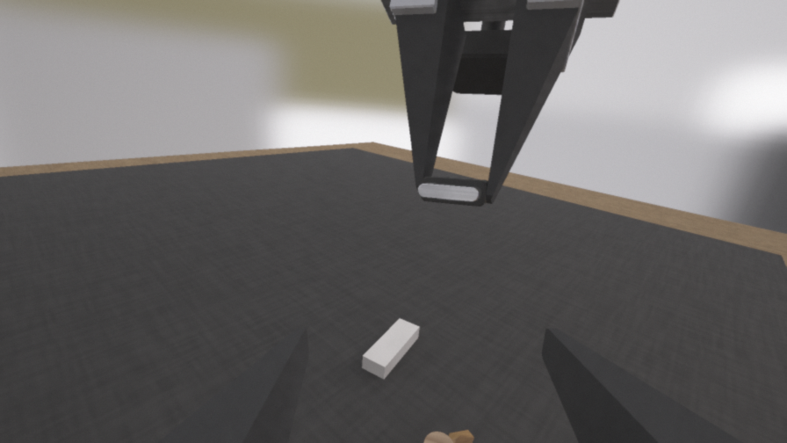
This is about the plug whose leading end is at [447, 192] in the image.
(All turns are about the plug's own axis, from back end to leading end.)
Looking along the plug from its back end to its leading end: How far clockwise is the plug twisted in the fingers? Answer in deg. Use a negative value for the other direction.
2
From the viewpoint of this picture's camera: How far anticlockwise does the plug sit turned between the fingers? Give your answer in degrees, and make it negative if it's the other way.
2
